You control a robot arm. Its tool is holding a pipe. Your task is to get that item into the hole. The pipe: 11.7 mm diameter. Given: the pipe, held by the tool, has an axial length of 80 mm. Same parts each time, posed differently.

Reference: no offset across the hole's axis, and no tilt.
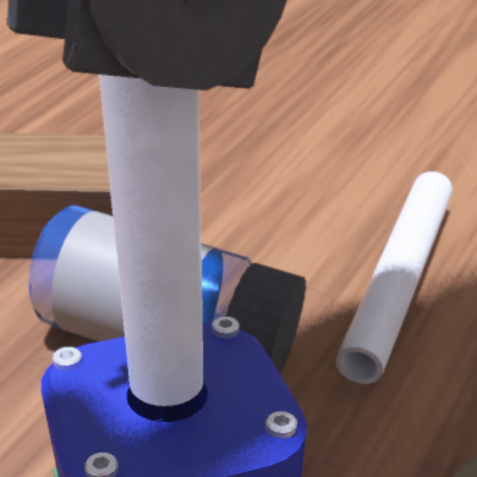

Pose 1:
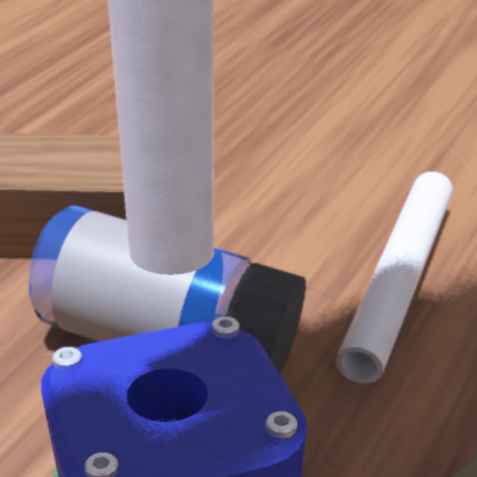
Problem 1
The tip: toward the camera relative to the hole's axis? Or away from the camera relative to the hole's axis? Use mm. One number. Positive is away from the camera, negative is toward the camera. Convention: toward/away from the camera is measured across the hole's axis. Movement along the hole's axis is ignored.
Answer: -0.3

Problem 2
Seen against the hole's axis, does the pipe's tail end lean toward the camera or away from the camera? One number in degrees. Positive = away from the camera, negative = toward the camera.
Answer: 0

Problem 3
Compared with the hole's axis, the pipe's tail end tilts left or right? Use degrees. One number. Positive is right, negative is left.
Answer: 0

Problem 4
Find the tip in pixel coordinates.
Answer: [171, 251]

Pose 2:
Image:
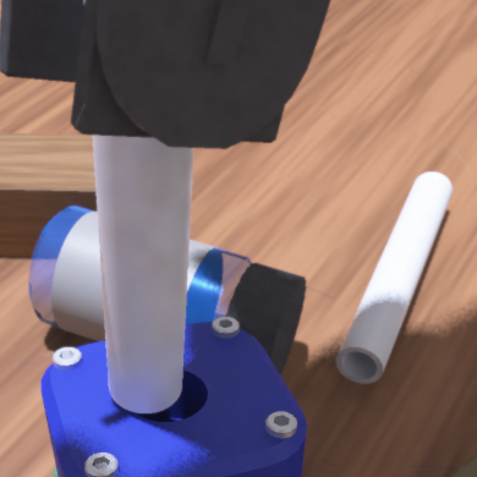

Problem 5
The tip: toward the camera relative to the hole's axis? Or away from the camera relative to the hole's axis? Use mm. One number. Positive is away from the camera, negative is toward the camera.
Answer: 0.5

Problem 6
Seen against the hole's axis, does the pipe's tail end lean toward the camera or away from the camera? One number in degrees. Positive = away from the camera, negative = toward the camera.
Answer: -9

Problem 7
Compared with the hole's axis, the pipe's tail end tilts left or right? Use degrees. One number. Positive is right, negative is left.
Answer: 3

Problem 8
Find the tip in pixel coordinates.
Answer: [145, 384]
